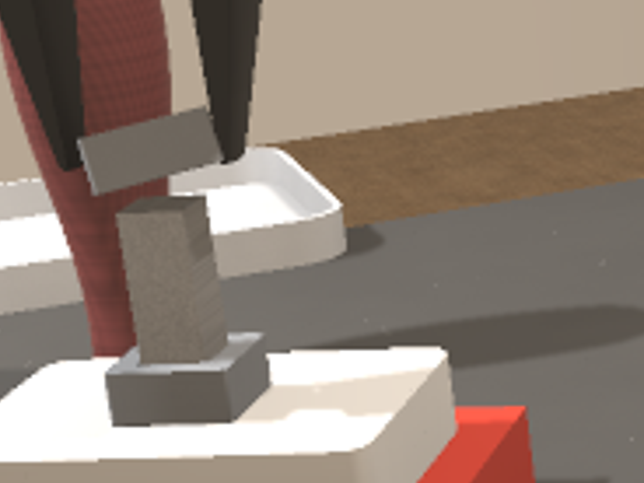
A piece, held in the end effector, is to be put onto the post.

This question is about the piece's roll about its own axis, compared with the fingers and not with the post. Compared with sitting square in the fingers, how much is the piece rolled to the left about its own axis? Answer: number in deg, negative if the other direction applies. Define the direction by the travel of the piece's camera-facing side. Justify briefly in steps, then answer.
Across its lower end, its midline runs from (96,195) to (223,161)
Square in the fingers, that would run from (101,194) to (219,162)
So it's rolled about 22° to the right
Answer: -22
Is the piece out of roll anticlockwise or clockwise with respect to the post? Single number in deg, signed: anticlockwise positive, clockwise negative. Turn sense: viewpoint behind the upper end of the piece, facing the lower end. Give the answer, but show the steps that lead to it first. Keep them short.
Across its lower end, its midline runs from (96,195) to (223,161)
Matched to the post, that would run from (101,194) to (219,162)
So it's rolled about 22° anticlockwise
Answer: 22
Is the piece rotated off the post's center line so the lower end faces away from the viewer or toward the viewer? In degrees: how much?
Toward, 12°
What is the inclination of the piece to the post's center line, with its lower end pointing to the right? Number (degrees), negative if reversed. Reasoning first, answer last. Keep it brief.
Lower end at (160,178)
10 mm back along its center line: (146,135)
If it were straight, that would be at (153,134)
The difference has a component of 6.5 px to the left
At about 4.6 px/mm, that's 6.5 / 4.6 = 1.4 mm
Its upper end leans asin(1.4 / 10) = 8° that way, so its lower end points to the right
Answer: 8
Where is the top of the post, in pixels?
(161,204)
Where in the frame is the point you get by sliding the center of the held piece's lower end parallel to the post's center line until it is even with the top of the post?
(163,199)
